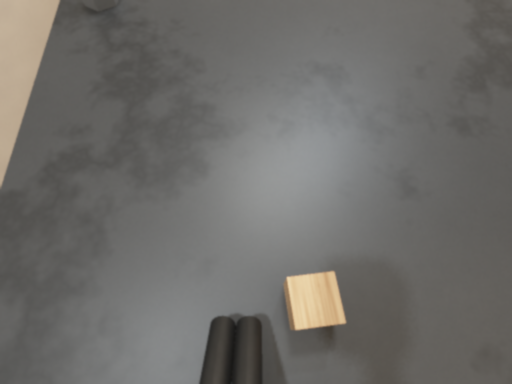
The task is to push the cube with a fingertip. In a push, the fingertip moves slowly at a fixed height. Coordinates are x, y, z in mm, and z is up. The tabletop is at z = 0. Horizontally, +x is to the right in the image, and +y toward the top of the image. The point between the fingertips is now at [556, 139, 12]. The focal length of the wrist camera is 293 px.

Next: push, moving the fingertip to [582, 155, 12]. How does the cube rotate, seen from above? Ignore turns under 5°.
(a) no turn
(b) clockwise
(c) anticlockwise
b
